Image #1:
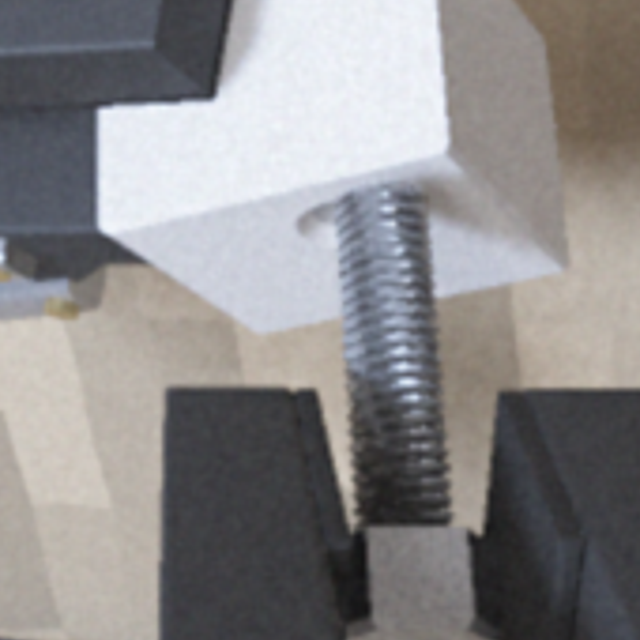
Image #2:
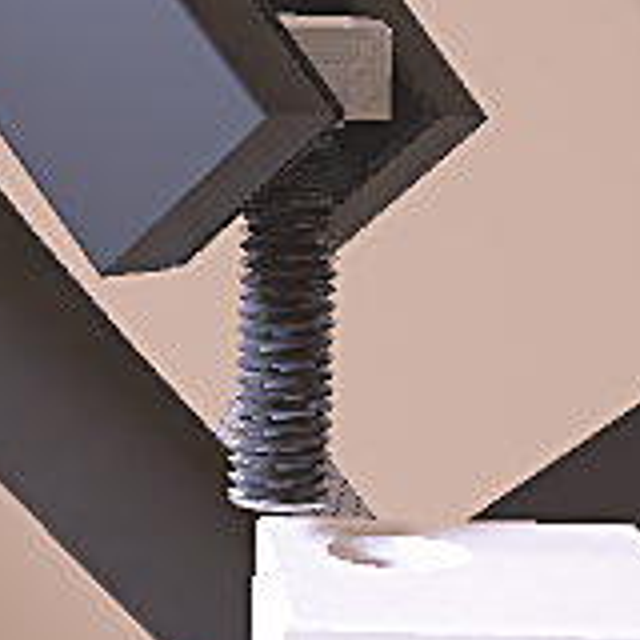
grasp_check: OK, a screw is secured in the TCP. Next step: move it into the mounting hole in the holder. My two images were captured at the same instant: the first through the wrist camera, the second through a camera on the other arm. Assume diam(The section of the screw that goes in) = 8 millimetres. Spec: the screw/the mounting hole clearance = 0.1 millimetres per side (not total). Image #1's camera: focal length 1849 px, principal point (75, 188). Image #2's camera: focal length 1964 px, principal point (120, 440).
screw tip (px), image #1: (381, 198)
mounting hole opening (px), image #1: (357, 222)
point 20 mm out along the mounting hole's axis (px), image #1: (371, 440)
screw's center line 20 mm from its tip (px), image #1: (397, 430)
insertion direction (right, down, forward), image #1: [0.01, -0.90, 0.43]
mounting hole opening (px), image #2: (398, 552)
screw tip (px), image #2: (279, 501)
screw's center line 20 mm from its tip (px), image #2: (288, 243)
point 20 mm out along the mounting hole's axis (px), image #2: (411, 285)
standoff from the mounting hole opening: 2.5 mm
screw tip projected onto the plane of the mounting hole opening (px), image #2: (278, 532)
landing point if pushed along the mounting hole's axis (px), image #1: (379, 172)
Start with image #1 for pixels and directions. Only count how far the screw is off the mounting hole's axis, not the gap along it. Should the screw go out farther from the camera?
Yes
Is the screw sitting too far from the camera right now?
No
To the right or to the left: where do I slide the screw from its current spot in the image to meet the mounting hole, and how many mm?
To the left, 2.1 mm
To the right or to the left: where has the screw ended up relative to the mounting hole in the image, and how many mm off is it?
To the right, 2.1 mm
